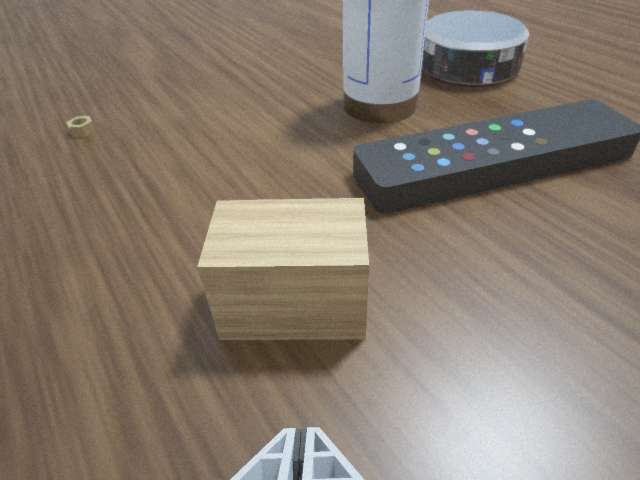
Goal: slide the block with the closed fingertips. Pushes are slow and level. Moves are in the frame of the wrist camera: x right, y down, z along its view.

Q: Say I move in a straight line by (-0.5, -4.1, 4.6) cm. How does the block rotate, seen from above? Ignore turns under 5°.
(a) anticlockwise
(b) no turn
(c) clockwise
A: b
